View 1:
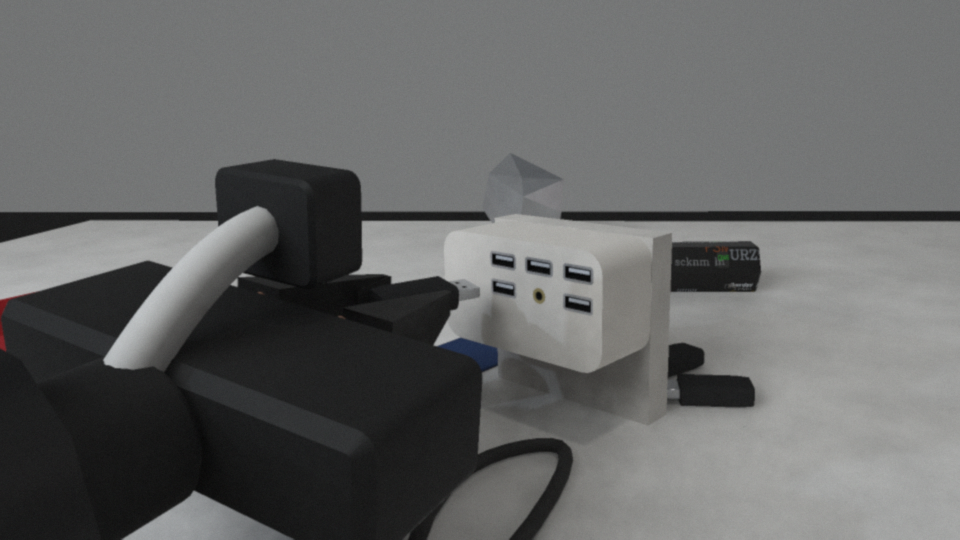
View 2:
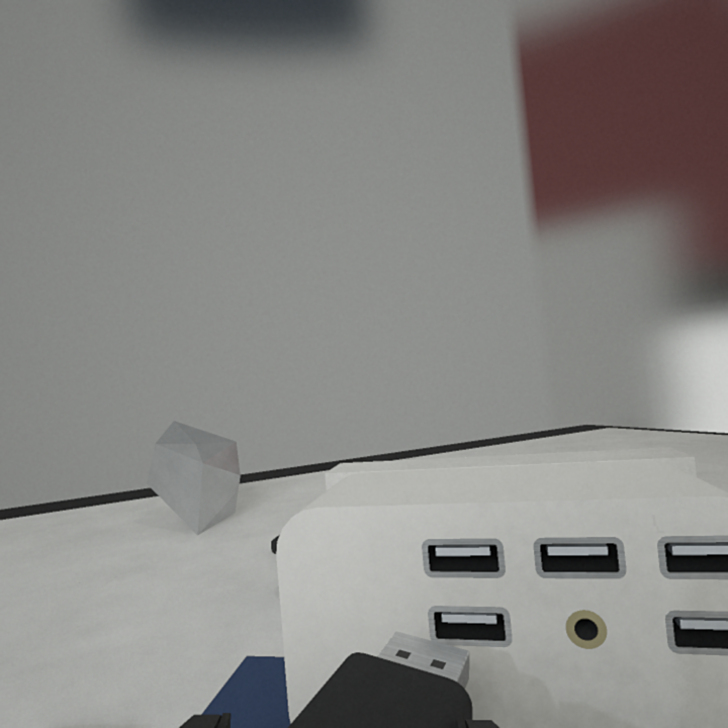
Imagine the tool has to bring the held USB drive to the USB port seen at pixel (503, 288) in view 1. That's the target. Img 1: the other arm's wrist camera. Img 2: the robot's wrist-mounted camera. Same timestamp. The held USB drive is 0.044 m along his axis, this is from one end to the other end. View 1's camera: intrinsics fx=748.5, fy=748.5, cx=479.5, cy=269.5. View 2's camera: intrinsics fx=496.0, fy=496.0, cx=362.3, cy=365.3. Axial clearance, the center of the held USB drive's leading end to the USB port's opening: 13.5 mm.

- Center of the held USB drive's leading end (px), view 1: (472, 287)
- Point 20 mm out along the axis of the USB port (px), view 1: (470, 298)
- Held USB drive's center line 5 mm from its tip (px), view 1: (462, 289)
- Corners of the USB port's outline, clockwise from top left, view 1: (492, 280), (514, 285), (514, 296), (492, 291)
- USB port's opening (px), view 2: (469, 626)
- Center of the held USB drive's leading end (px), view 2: (431, 654)
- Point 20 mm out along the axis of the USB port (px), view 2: (465, 696)
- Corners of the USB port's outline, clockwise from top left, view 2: (433, 611), (503, 612), (506, 641), (435, 638)
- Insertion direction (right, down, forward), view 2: [0.23, 0.01, 0.97]
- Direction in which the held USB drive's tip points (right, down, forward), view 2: [0.42, 0.01, 0.91]
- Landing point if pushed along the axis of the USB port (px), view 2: (438, 613)
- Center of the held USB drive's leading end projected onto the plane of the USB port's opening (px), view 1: (494, 281)

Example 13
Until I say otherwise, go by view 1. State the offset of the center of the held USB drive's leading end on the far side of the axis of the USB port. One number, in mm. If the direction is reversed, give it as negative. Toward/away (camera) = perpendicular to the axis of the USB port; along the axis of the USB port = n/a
4.1

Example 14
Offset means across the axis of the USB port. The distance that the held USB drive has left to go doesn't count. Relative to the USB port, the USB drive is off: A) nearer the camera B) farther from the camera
B

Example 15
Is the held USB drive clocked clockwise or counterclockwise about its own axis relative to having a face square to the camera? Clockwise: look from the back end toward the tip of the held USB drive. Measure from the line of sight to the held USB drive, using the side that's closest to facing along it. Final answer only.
Clockwise

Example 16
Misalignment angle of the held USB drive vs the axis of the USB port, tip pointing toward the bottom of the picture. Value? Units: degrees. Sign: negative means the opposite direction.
4.5

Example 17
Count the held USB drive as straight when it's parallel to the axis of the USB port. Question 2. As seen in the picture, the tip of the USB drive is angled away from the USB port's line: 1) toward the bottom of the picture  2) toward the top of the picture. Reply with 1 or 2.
1

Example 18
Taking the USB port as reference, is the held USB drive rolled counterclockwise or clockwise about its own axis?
Clockwise

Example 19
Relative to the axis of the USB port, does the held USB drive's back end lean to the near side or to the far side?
Far side

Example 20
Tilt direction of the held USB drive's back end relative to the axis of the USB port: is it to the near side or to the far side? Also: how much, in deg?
10.1° to the far side

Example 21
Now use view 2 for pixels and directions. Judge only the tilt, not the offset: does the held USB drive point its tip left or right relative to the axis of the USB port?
Right

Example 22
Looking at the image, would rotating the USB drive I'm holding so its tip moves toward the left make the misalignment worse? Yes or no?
No
